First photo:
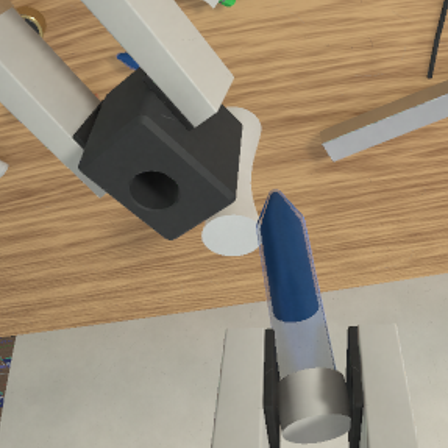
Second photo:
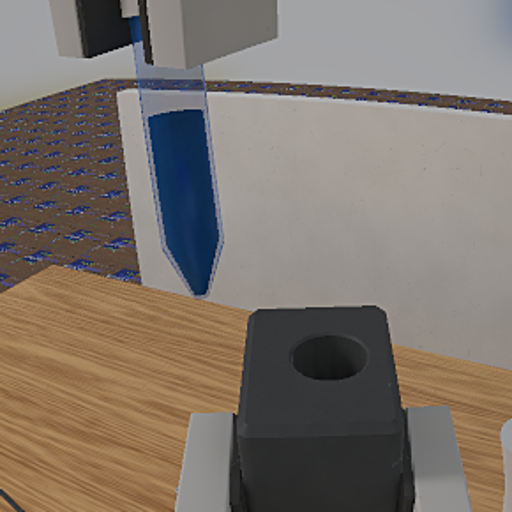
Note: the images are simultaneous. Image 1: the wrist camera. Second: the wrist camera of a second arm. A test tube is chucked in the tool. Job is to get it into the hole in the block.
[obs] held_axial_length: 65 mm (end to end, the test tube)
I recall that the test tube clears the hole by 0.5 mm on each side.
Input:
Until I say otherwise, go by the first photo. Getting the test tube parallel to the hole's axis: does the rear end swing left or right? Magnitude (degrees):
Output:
Left, 9°
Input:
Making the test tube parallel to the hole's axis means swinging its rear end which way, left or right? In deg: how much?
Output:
Left, 9°
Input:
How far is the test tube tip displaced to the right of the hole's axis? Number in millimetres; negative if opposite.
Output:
+31.1
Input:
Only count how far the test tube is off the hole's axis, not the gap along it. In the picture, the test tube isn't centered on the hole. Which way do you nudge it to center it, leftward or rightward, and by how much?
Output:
Leftward, 31.1 mm
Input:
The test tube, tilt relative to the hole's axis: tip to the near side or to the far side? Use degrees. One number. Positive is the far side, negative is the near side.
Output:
-4
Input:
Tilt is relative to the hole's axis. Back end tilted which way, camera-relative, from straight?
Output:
Away from the camera.
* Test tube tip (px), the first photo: (274, 193)
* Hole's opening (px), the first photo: (153, 191)
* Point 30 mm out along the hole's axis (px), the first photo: (135, 278)
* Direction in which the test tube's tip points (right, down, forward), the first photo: [-0.16, -0.78, 0.61]
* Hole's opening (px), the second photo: (329, 355)
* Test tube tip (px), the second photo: (201, 296)
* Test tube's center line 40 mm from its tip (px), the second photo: (172, 93)
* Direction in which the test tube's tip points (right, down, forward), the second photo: [0.09, 0.92, 0.39]
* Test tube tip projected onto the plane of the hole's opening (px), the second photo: (201, 298)
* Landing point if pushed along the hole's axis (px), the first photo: (274, 191)
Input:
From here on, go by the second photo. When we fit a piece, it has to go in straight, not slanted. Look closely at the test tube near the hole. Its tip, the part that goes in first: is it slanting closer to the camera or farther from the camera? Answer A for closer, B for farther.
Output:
A
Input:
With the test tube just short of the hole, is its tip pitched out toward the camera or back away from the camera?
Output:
Out toward the camera
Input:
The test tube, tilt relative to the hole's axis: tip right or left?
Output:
Right
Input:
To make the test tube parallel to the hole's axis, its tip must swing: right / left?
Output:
Left
